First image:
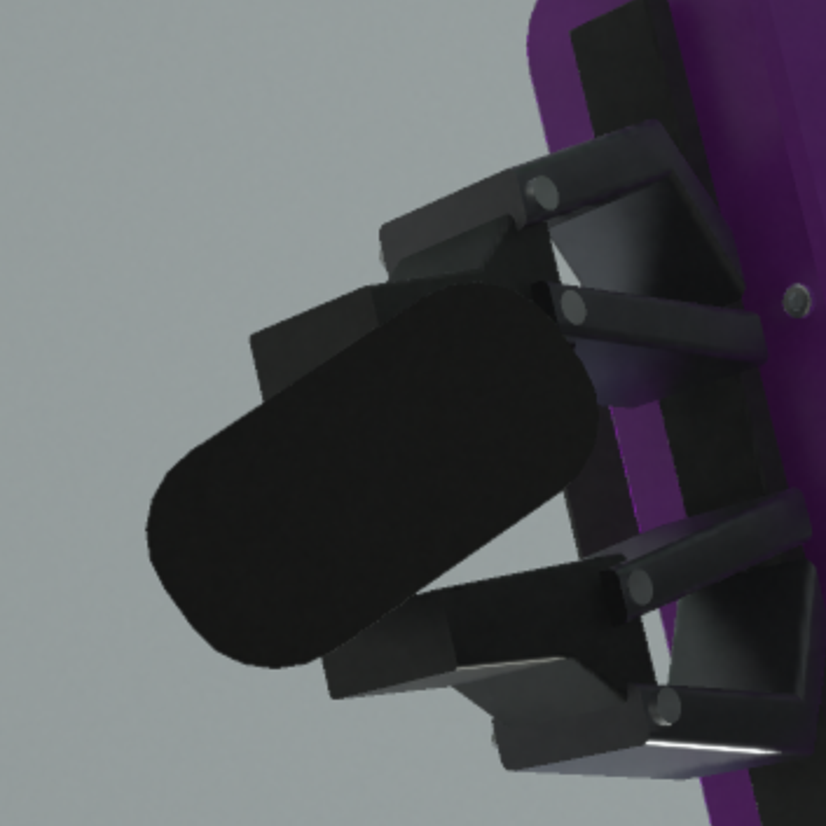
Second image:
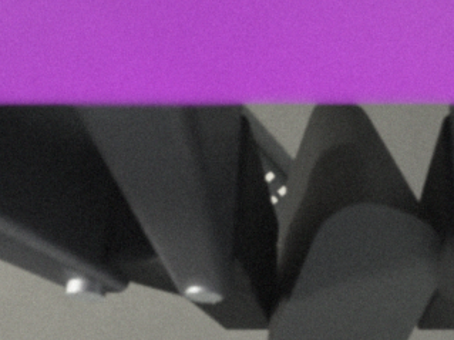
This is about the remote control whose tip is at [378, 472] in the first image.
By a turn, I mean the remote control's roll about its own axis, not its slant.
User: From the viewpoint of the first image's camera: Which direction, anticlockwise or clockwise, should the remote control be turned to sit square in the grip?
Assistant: clockwise

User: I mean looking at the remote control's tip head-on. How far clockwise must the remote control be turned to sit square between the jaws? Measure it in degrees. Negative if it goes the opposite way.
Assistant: 22

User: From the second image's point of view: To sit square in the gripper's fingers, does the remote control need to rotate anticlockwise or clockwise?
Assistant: anticlockwise
